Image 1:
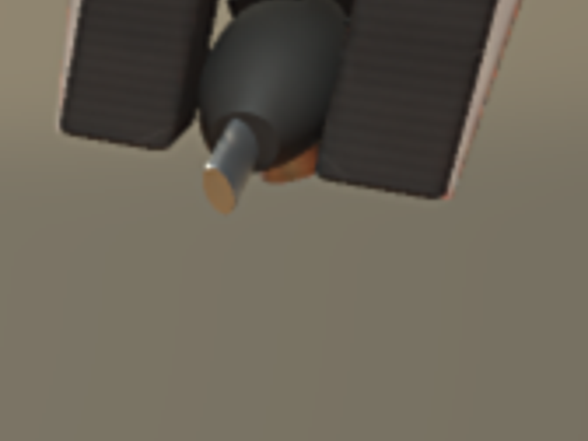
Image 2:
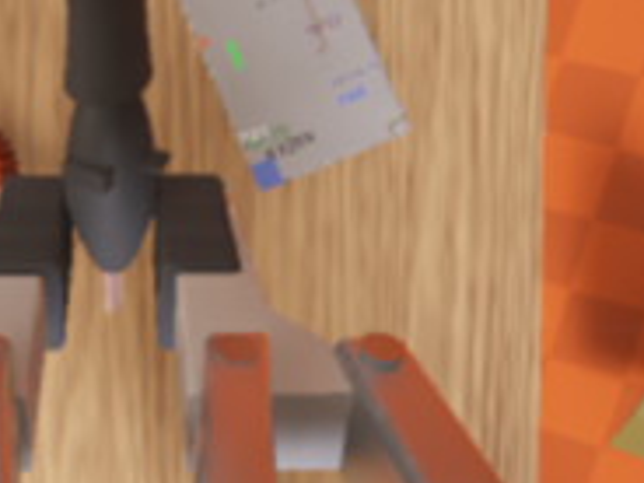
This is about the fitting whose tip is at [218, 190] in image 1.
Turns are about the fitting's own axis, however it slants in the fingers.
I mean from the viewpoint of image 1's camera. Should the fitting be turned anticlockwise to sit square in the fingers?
no
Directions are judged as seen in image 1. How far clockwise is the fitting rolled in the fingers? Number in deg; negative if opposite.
-26.8
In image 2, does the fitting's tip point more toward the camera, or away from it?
away
